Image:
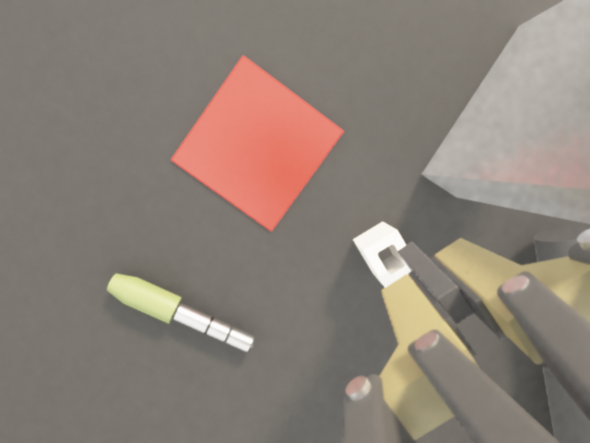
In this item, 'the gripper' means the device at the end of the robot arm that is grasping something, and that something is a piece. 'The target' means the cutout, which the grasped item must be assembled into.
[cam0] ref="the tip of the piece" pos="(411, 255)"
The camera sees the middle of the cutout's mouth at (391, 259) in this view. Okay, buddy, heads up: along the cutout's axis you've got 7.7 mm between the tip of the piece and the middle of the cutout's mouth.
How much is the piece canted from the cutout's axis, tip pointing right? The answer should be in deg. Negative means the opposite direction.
2.5
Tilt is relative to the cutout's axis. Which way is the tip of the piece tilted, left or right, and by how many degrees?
Right, 2.5 degrees
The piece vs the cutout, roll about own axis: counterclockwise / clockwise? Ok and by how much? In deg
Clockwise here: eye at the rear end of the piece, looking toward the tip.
4.2° counterclockwise
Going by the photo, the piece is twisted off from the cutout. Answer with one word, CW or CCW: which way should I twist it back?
CW
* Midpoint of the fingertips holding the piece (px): (430, 279)
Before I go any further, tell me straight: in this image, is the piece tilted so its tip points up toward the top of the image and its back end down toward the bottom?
Yes
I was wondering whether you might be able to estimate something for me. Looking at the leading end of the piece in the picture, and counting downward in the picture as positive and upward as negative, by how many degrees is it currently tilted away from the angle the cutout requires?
-3.6°
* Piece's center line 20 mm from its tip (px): (429, 276)
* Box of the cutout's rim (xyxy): [376, 243, 406, 276]
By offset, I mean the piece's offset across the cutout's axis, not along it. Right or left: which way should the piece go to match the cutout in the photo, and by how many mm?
Left, 4.0 mm
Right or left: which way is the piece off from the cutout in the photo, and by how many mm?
Right, 4.0 mm
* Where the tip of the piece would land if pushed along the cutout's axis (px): (404, 250)
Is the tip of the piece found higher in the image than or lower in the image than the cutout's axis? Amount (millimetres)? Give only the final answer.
2.8 mm higher
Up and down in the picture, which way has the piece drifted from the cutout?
Up
